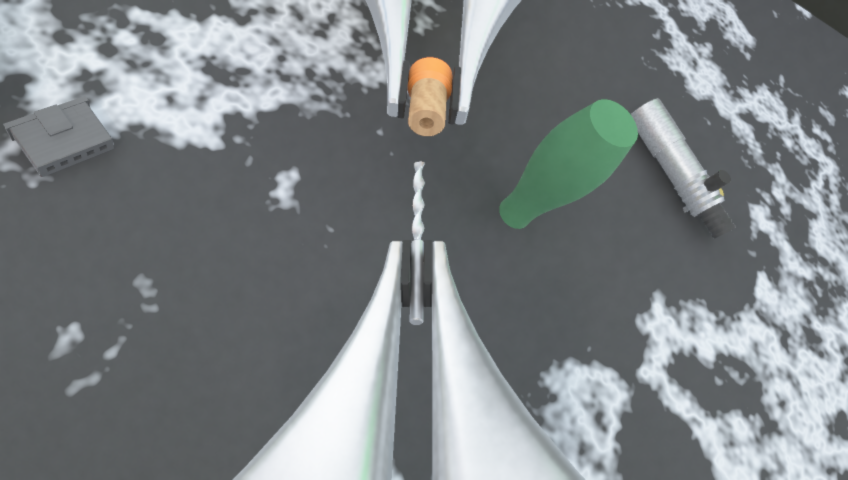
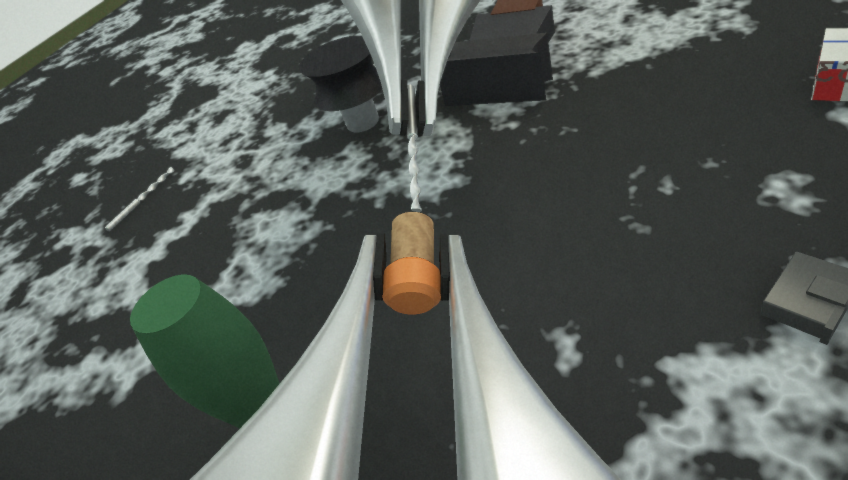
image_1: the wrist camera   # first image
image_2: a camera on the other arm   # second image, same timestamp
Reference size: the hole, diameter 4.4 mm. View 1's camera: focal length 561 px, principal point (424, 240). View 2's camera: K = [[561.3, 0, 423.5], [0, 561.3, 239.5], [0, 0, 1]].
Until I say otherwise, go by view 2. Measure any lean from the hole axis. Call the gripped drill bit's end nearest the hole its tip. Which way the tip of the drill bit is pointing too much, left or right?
It points too much to the right.
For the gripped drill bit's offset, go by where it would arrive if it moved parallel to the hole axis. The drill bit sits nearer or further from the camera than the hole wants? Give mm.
Further, 6.7 mm.
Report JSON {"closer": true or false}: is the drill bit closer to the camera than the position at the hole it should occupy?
{"closer": false}
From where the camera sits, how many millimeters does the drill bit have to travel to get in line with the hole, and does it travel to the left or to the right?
1.0 mm, to the left
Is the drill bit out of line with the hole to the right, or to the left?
right
